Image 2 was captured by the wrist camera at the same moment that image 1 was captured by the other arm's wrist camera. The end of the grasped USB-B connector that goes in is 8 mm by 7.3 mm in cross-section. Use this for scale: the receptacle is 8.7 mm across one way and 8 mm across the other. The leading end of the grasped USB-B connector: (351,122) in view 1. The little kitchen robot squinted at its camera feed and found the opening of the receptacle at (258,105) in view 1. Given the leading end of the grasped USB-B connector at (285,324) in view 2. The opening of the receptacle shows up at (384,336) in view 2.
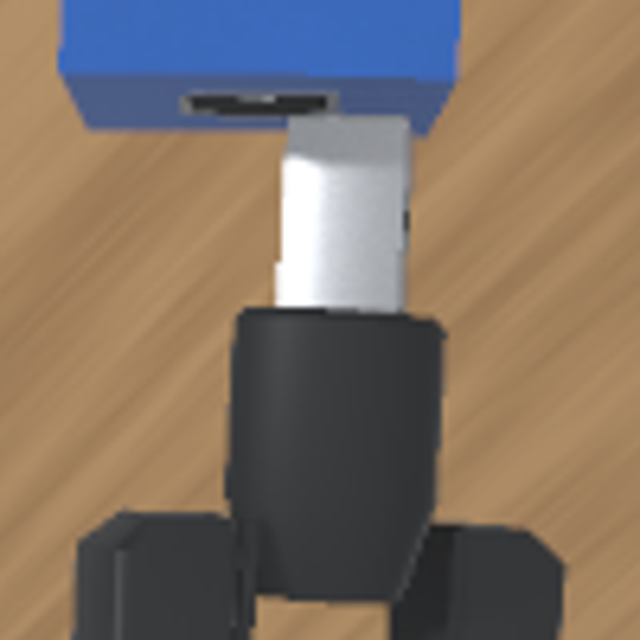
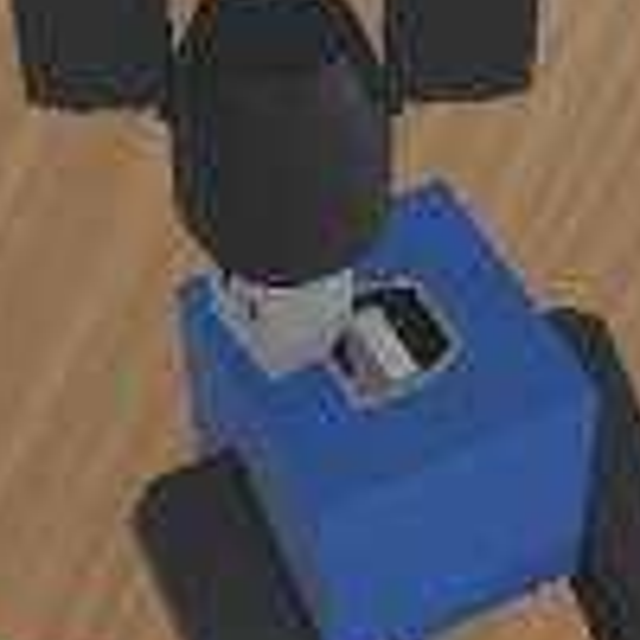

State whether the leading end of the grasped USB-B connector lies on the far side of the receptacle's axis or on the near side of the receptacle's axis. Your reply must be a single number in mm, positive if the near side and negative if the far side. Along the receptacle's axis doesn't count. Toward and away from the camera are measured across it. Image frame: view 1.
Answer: -4
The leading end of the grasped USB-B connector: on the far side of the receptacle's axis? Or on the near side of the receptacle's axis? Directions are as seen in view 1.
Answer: Far side
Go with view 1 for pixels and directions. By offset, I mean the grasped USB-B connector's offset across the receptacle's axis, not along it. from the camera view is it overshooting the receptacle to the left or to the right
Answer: to the right
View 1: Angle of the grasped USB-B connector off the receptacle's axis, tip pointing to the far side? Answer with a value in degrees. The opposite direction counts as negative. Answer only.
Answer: -1
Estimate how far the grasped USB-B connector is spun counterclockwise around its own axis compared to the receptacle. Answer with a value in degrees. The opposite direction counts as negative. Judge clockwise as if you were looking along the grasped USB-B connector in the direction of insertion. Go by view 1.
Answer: +6
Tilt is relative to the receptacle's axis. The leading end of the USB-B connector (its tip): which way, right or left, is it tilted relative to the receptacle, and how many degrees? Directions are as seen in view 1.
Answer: Right, 2°
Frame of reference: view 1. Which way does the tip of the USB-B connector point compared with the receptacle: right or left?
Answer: Right
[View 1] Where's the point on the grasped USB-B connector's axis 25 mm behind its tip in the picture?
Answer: (329,526)
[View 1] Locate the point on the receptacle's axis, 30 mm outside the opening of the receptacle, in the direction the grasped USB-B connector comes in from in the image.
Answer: (248,606)
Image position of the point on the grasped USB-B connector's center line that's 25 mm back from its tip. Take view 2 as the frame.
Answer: (278,71)
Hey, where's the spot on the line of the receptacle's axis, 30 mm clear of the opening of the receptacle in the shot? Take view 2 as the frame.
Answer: (381,34)
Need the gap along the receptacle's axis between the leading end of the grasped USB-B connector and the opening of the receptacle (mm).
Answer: 0 mm
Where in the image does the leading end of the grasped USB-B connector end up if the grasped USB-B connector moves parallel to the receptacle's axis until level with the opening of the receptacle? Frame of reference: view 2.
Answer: (285,327)
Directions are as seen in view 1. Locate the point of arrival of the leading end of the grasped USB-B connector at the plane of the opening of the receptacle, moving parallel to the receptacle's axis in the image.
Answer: (351,117)
